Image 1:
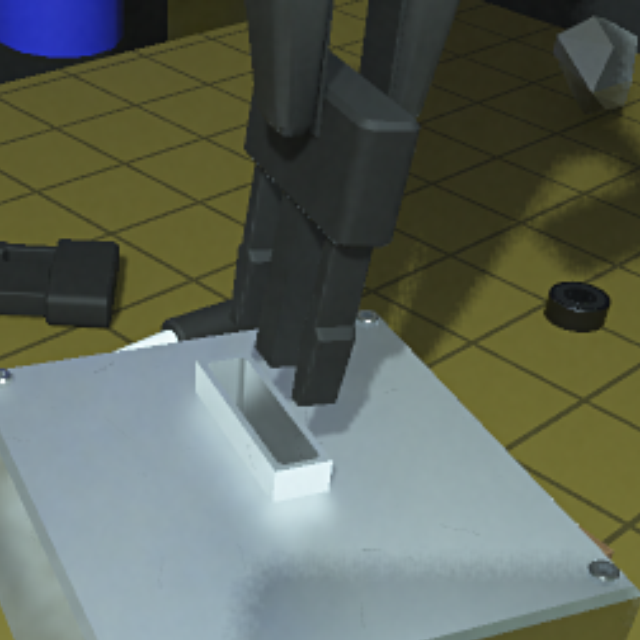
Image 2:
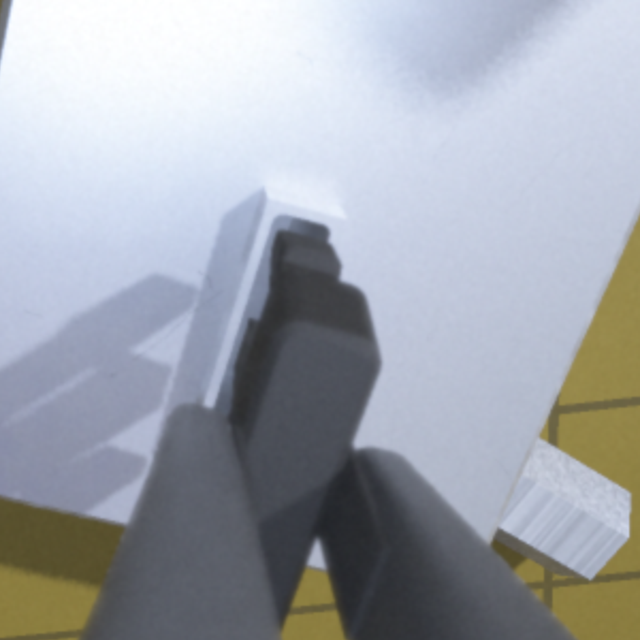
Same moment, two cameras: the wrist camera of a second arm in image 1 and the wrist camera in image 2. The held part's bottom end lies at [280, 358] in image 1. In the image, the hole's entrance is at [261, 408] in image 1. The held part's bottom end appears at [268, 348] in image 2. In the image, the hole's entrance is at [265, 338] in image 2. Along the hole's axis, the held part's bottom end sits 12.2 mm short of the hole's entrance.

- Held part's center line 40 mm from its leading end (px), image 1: [325, 135]
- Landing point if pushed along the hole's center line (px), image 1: [275, 415]
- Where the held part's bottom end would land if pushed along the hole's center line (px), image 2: [260, 317]

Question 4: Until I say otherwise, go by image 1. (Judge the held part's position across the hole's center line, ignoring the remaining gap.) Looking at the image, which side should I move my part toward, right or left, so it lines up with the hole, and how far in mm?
Left, 2.7 mm

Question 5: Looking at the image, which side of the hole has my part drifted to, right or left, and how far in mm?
Right, 2.7 mm
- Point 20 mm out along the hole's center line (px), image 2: [279, 393]
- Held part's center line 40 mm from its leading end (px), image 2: [270, 475]

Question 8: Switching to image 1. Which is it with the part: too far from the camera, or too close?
Too close to the camera, 1.9 mm.

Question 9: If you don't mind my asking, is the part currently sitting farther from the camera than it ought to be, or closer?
closer
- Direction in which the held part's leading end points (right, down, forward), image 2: [0.09, -0.44, 0.90]

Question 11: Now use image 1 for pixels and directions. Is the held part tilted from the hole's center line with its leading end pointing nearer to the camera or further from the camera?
Nearer

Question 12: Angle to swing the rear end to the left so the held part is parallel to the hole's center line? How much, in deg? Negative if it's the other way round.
+5

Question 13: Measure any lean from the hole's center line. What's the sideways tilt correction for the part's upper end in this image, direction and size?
Left, 5°
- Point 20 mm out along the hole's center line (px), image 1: [269, 312]

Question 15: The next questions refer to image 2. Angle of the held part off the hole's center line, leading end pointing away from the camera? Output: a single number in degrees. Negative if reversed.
+3

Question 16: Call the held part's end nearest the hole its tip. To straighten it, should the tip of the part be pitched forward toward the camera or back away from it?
The tip should be pitched forward toward the camera.
